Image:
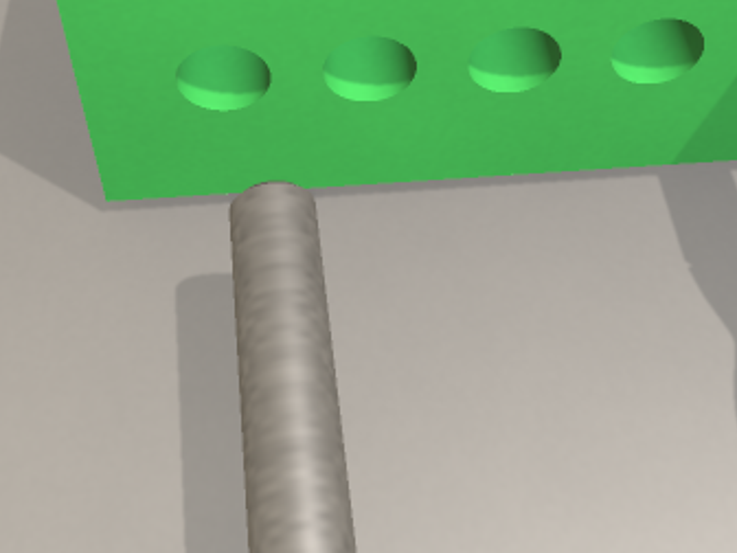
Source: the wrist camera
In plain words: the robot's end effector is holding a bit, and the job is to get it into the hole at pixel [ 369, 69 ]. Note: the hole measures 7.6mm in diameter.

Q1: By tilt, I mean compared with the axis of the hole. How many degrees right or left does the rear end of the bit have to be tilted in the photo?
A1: 3° left.

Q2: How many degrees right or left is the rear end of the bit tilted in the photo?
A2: 3° right.

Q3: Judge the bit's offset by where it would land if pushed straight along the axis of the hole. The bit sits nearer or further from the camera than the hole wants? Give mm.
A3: Further, 1.2 mm.

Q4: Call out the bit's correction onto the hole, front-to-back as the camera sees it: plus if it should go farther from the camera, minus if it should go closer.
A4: -1.2 mm

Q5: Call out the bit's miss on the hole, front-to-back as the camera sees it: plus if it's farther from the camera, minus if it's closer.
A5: +1.2 mm

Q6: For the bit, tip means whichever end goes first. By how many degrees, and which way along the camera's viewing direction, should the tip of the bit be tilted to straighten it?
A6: 4° away from the camera

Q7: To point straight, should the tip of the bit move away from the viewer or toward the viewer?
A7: away

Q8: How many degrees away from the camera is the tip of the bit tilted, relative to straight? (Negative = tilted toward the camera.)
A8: -4°

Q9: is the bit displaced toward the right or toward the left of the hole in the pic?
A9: toward the left
